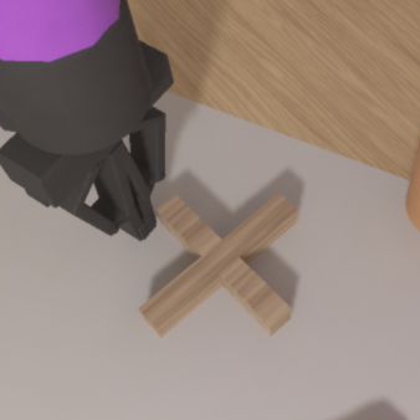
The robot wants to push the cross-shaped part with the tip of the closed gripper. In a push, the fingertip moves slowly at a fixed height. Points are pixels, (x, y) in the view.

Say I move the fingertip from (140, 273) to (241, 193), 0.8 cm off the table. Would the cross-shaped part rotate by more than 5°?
Yes
